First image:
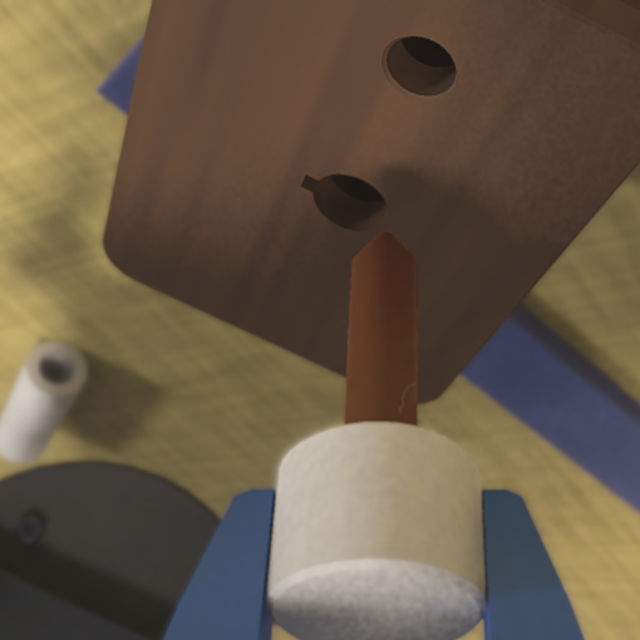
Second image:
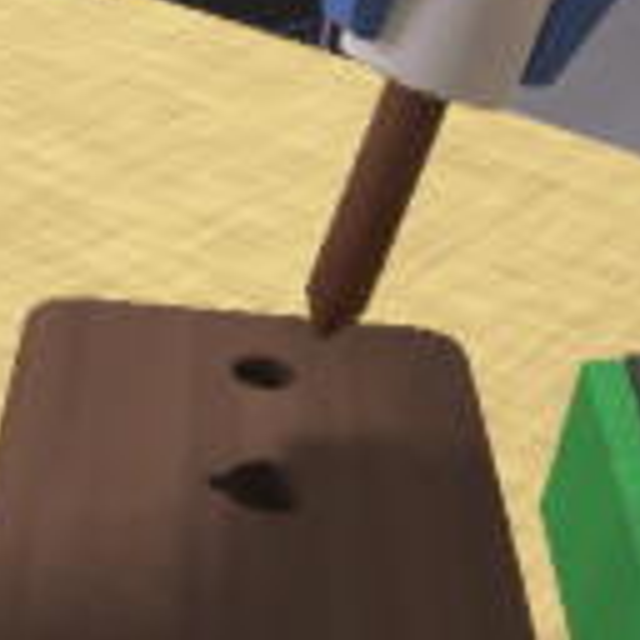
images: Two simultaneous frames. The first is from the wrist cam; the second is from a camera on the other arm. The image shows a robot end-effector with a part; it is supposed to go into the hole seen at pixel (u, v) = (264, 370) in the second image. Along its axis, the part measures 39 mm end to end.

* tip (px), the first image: (385, 238)
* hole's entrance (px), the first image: (420, 69)
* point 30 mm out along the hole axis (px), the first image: (319, 304)
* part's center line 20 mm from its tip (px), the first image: (381, 404)
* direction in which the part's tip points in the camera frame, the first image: [0.00, -0.78, 0.62]
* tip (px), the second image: (321, 334)
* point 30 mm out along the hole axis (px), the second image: (297, 106)
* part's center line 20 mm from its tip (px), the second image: (396, 146)
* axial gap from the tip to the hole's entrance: 11.2 mm
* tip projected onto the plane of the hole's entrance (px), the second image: (307, 431)
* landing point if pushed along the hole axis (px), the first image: (415, 162)
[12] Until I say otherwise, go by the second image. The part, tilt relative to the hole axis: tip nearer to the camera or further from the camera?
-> nearer
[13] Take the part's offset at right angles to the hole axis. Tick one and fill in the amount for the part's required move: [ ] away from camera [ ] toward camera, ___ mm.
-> Away from camera, 11.1 mm
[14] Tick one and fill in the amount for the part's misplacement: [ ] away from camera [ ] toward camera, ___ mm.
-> Toward camera, 11.1 mm
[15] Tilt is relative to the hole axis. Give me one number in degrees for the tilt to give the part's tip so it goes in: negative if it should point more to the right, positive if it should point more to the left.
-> -13°
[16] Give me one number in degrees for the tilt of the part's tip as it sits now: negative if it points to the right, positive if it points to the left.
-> +13°
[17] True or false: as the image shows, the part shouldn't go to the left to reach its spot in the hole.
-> False
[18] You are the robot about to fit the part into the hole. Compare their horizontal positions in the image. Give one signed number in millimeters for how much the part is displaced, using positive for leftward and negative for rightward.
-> -5.2 mm
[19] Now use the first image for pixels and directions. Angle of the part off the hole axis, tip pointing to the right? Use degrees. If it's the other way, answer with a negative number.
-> -15
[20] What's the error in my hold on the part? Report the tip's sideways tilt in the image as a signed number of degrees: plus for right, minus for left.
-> -15°
